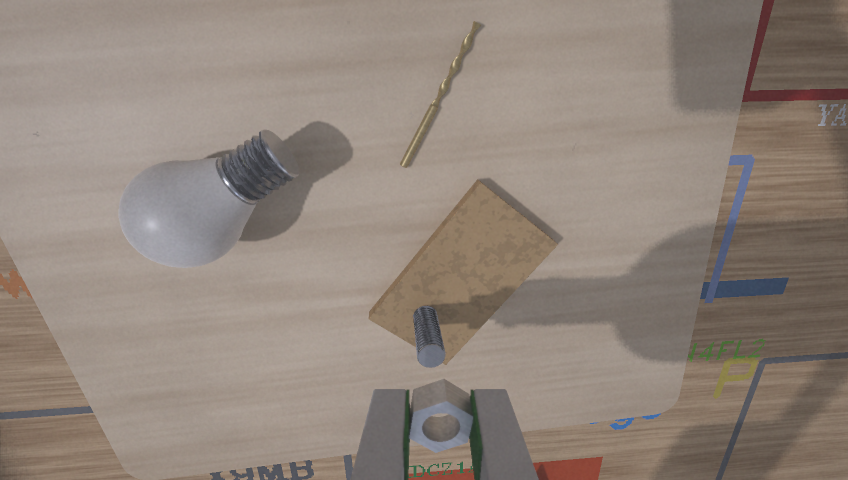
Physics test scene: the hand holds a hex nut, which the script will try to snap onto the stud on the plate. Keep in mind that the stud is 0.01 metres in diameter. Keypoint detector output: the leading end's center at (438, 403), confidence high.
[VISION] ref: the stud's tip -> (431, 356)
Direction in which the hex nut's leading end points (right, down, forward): [-0.03, -0.37, 0.93]
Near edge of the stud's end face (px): (429, 345)
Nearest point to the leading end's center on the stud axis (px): (438, 405)
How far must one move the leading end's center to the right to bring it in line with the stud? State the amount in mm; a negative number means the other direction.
-0.1
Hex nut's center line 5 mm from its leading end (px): (440, 417)
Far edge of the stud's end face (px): (433, 368)
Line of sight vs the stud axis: 38.8 degrees
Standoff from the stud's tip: 21.4 mm
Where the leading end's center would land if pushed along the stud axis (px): (431, 355)
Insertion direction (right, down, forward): [-0.08, -0.36, 0.93]
